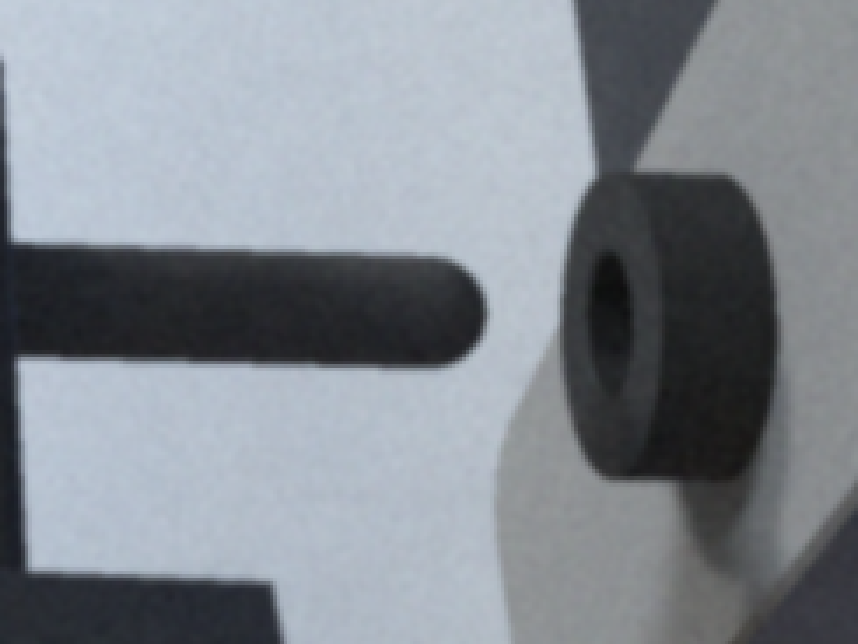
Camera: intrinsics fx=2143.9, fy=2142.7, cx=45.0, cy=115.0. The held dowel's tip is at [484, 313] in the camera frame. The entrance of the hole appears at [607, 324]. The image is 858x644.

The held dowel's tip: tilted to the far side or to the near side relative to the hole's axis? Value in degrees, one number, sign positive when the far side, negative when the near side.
1

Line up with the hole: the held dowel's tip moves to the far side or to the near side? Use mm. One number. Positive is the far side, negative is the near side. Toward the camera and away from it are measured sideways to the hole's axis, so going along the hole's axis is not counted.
2.7
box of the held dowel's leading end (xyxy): [477, 287, 492, 339]
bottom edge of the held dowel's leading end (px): [484, 339]
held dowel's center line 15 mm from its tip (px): [207, 305]
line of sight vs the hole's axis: 71 degrees
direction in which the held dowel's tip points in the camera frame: [1.00, 0.04, 0.09]

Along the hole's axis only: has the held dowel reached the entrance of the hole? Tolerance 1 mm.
no
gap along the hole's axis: 7.6 mm
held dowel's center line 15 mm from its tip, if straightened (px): [206, 307]
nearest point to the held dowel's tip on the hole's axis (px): [471, 321]
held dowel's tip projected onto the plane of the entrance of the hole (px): [623, 316]
